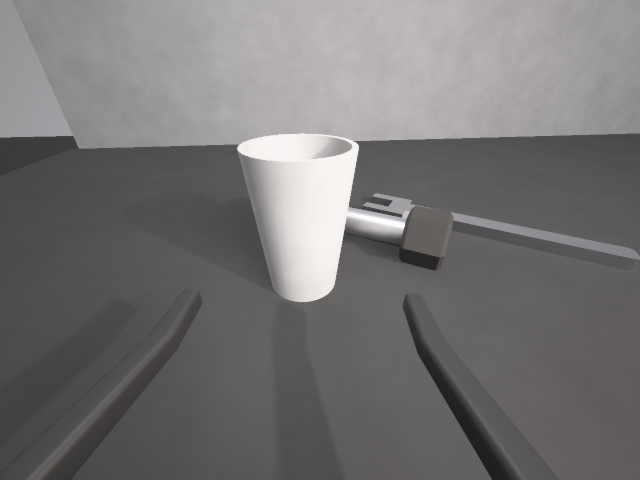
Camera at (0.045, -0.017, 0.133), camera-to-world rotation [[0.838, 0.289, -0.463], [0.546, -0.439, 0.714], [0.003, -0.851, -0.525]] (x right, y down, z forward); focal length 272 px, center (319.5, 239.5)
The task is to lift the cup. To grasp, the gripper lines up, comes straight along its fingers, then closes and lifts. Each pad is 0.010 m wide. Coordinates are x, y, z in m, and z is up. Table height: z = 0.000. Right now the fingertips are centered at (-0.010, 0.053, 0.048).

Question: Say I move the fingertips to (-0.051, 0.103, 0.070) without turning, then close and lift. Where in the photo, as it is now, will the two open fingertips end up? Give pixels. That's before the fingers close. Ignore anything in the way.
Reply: (219, 195) and (370, 197)

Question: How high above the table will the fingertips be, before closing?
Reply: 0.070 m

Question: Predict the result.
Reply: It's held firmly, and lifts cleanly.
